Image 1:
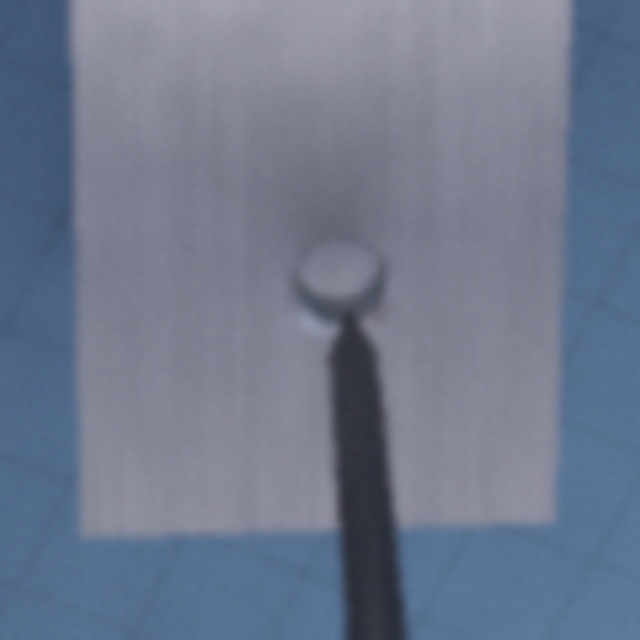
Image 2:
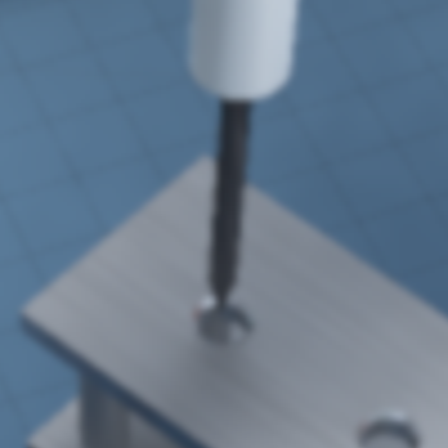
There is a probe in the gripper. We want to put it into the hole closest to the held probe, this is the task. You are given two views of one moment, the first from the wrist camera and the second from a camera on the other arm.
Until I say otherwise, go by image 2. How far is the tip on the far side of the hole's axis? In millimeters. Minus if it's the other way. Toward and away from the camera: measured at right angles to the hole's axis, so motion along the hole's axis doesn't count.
0.0
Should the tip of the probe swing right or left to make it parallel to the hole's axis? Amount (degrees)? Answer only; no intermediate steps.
1° right
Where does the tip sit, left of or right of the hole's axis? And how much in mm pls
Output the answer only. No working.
0.4 mm left
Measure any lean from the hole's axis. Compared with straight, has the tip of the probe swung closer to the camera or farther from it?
closer
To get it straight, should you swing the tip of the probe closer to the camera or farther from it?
farther
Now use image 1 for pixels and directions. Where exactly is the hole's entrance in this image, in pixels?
(342, 289)
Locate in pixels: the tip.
(349, 312)
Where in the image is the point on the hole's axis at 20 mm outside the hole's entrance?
(380, 536)
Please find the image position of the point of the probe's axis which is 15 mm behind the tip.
(364, 496)
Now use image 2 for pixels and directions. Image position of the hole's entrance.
(223, 320)
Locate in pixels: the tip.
(219, 309)
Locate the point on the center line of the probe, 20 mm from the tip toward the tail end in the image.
(231, 160)
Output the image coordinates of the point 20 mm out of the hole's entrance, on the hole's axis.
(230, 178)
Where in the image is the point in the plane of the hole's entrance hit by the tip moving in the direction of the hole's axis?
(219, 320)
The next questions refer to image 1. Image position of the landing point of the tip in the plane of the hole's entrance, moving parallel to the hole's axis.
(346, 294)
